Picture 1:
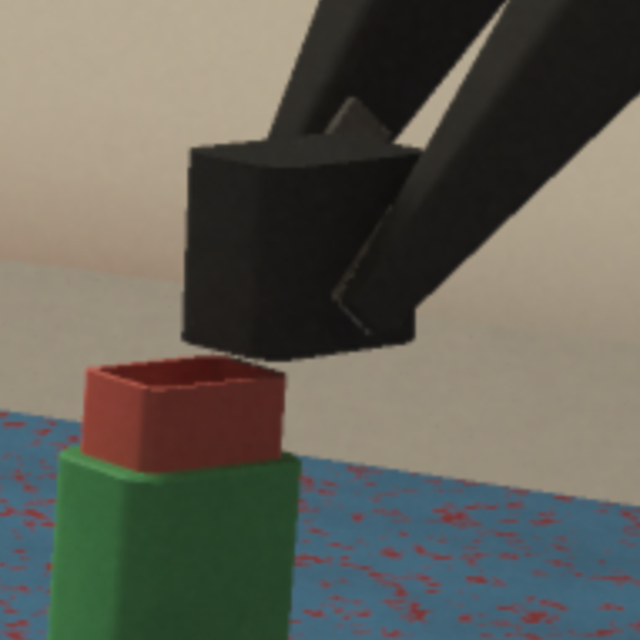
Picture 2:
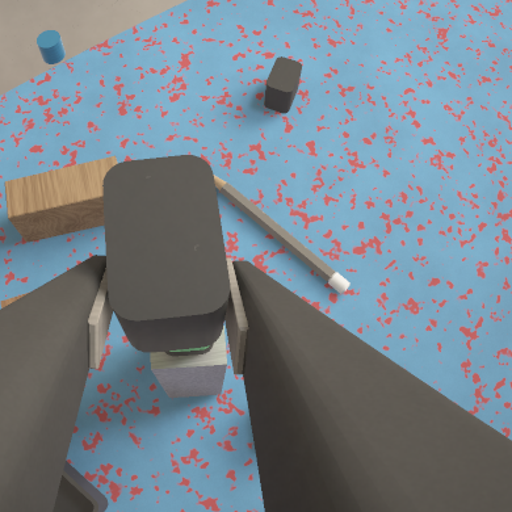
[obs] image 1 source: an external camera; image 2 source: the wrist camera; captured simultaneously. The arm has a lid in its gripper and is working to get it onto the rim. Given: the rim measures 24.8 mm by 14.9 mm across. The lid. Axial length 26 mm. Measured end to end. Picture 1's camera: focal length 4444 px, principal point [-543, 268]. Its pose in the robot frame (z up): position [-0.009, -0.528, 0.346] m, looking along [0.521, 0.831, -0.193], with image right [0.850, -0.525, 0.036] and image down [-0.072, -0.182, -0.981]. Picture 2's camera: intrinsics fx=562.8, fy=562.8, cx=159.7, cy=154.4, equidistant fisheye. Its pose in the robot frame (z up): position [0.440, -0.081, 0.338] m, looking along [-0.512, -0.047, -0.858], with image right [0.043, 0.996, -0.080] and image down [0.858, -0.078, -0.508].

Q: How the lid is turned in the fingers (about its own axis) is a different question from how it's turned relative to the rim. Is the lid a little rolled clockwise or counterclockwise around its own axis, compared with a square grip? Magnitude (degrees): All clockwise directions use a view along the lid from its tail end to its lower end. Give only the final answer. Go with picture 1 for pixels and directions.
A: Counterclockwise, 7.7 degrees
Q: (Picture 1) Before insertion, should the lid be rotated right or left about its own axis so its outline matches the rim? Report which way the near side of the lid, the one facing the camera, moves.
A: Left
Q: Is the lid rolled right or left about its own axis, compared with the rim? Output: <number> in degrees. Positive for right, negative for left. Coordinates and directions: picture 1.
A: +2.7
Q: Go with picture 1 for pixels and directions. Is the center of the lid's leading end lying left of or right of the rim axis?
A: Right
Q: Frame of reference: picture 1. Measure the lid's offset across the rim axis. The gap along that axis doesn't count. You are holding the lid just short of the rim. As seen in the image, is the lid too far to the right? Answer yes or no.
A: Yes
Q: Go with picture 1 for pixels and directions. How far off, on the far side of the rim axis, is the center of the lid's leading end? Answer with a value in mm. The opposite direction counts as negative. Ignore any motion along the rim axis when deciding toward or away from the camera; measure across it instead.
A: +12.6
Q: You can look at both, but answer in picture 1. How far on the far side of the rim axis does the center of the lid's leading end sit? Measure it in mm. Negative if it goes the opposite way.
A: +12.6
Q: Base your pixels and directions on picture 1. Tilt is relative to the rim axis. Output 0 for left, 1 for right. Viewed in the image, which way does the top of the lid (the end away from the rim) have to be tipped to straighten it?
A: 1
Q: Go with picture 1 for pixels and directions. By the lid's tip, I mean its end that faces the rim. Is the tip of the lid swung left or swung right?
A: It's swung right.
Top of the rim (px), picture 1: [186, 371]
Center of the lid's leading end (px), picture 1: [298, 340]
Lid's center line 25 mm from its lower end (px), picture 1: [306, 158]
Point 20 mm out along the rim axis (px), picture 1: [196, 225]
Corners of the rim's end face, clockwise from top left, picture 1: [78, 368], [219, 353], [293, 375], [151, 391]
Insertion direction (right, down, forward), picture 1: [-0.04, 0.98, 0.19]
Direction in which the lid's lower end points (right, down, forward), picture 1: [-0.01, 0.98, 0.18]
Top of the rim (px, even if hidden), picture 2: [168, 206]
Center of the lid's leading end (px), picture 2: [169, 282]
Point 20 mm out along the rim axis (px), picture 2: [161, 162]
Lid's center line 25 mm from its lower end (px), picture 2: [163, 235]
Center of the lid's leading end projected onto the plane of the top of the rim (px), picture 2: [170, 286]
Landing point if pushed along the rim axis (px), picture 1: [296, 360]
